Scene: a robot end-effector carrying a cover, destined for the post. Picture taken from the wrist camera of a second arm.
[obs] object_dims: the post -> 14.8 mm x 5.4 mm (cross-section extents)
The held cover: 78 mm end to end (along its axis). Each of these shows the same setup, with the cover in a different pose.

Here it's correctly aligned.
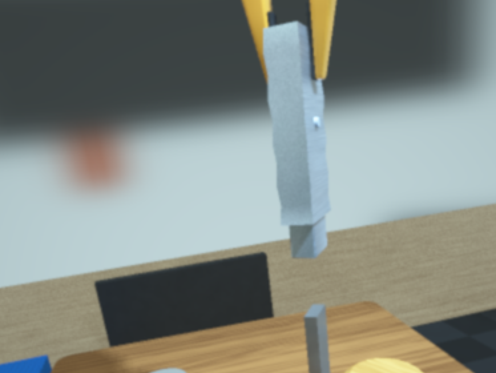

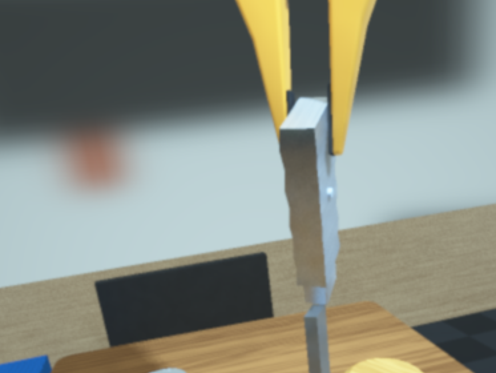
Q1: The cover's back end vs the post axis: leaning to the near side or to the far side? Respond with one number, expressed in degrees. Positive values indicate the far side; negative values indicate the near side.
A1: -21.8
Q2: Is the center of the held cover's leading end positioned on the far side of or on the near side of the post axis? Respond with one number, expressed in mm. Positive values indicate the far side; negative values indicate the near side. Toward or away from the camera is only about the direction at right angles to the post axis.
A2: +14.7
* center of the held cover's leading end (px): (321, 289)
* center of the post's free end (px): (314, 310)

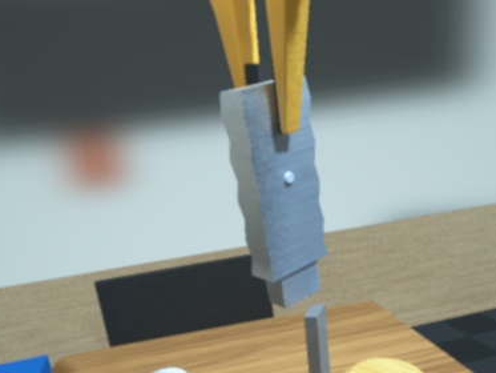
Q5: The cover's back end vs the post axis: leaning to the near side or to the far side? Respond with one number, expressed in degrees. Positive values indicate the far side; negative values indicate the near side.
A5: -8.1
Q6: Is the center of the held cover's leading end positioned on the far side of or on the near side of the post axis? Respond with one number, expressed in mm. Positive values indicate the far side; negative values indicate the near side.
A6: -6.4
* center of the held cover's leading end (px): (295, 296)
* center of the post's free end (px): (314, 310)
